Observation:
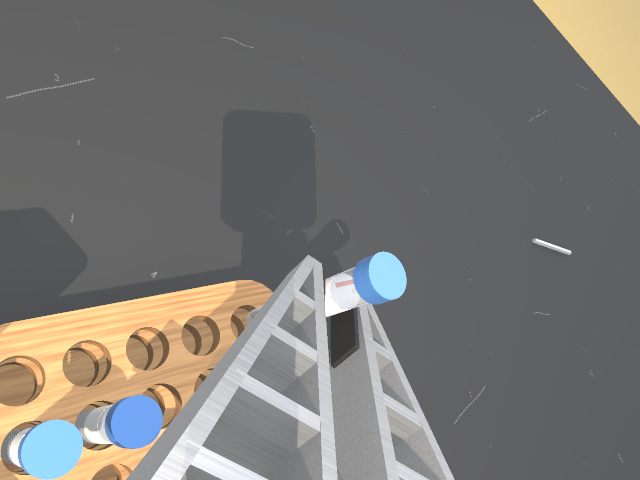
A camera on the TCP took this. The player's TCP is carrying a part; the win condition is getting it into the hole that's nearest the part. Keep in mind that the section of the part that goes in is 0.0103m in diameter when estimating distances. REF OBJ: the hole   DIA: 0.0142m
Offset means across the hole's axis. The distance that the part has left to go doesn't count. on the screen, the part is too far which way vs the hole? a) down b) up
a

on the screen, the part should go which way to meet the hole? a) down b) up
b

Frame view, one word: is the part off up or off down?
down

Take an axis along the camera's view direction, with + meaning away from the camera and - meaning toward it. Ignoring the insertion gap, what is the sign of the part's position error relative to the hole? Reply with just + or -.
-

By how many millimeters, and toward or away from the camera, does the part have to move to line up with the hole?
1 mm away from the camera.
